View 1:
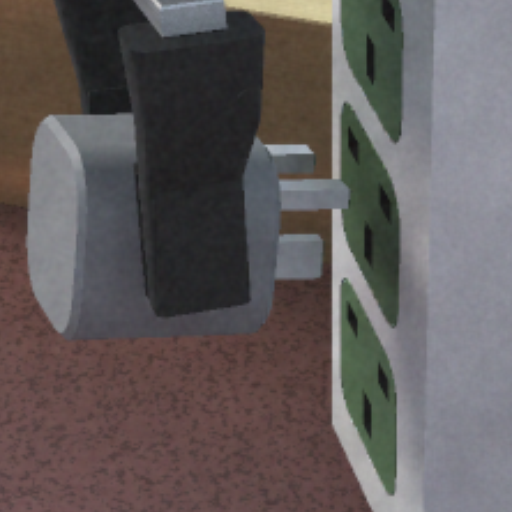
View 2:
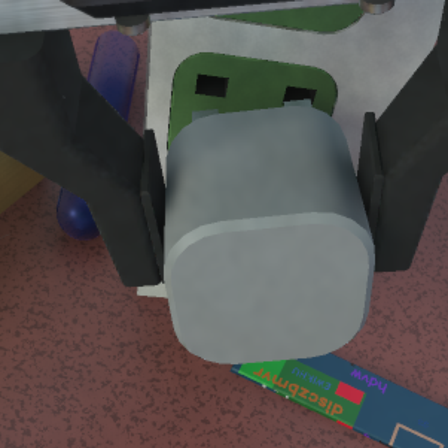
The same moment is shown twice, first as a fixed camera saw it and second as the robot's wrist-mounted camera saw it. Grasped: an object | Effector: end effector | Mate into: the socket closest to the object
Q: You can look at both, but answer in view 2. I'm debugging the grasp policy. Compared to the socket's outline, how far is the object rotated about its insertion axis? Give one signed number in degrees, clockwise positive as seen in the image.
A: -13°

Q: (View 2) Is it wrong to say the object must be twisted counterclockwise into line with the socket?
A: Yes

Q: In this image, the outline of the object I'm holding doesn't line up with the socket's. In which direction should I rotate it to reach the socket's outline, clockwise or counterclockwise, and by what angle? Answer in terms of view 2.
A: Clockwise, 13°.

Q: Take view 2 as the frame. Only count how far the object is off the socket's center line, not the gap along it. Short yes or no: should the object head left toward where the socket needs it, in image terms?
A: Yes

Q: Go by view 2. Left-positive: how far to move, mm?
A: 0.9 mm

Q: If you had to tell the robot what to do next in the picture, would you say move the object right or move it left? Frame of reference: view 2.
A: I'd say move it left.

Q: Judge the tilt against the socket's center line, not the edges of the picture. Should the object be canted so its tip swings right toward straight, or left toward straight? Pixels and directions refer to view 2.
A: Right

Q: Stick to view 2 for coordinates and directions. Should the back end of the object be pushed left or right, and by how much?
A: Left, 2°

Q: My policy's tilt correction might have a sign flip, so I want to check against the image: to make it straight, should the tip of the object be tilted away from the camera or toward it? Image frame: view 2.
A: The tip should be tilted toward the camera.

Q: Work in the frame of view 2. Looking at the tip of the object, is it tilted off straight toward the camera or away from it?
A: Away

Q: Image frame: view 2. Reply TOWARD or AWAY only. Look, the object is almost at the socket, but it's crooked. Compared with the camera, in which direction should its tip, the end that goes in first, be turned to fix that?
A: TOWARD
